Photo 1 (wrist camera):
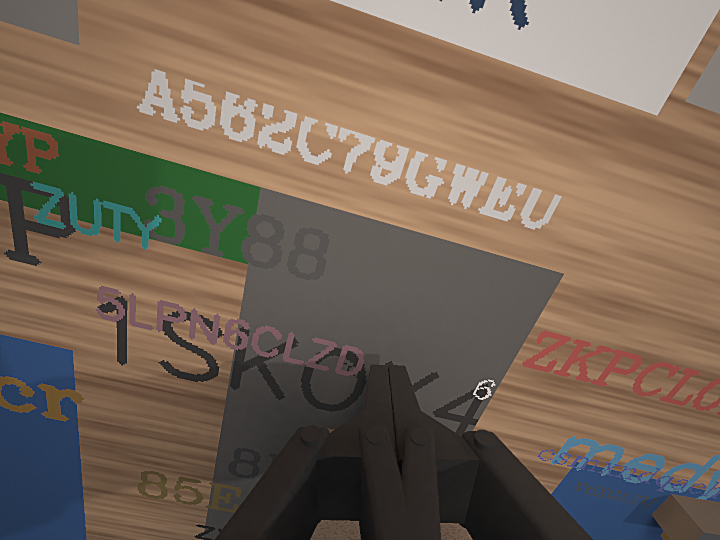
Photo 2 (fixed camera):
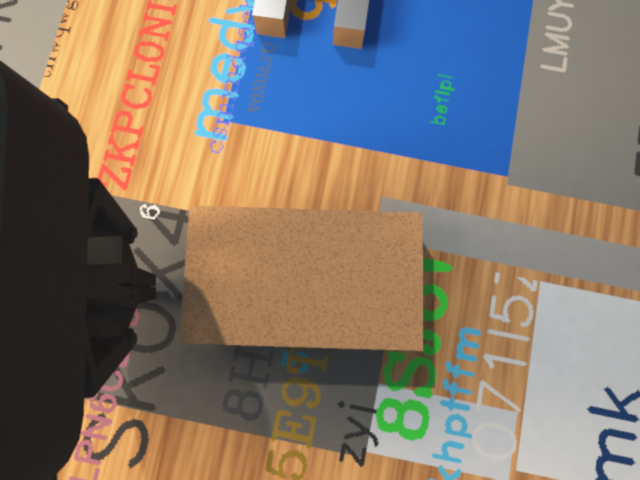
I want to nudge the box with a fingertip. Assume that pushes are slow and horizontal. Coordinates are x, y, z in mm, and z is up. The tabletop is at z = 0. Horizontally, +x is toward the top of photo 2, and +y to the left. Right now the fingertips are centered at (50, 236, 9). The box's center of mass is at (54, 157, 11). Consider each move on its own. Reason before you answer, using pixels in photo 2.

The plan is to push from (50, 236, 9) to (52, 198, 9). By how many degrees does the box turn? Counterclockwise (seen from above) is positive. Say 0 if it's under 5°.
Center of mass: (304, 277)
Path: (129, 288) to (214, 283)
The line of the push goes through the center of mass.
That leaves almost no lever to turn it.
Answer: 0

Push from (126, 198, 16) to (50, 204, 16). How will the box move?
Center of mass: (304, 277)
Path: (215, 119) to (194, 288)
Looking along the push, its line passes 47 mm right of the center of mass.
Pushing on the right turns it counterclockwise.
Answer: It slides, and turns counterclockwise by about 35° (seen from above).

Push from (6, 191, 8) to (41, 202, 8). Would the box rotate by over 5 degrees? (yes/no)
Center of mass: (304, 277)
Path: (227, 389) to (203, 307)
Looking along the push, its line passes 47 mm left of the center of mass.
Pushing on the left turns it clockwise.
Answer: yes
